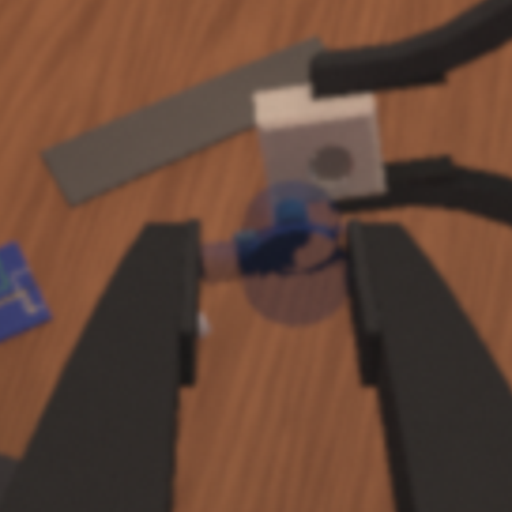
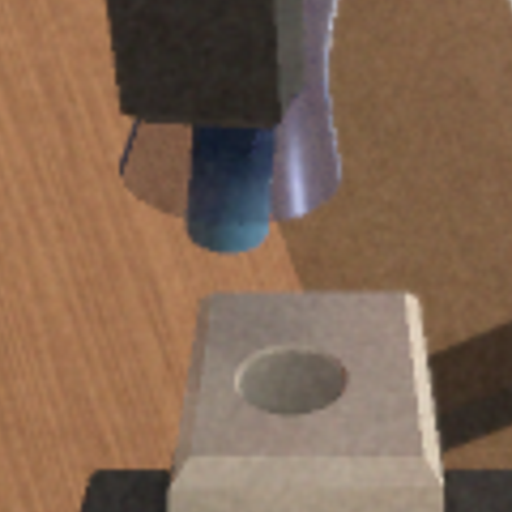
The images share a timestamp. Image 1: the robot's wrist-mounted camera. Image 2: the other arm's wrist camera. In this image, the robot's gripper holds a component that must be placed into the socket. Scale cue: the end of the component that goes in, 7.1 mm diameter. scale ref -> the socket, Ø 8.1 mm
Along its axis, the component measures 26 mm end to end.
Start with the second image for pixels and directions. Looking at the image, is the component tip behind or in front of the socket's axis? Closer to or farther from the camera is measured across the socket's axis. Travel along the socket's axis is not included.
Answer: Behind
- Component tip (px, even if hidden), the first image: [290, 214]
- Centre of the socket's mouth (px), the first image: [331, 165]
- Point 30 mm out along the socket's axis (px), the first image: [344, 242]
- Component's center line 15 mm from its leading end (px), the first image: [294, 249]
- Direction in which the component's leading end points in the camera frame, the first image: [0.00, -0.46, 0.89]
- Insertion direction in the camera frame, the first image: [0.00, -0.51, 0.86]
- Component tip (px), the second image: [226, 231]
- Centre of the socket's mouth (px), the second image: [291, 378]
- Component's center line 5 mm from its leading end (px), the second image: [230, 173]
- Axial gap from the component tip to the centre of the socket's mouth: 6.6 mm
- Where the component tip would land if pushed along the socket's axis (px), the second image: [226, 309]
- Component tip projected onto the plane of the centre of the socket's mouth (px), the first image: [288, 198]
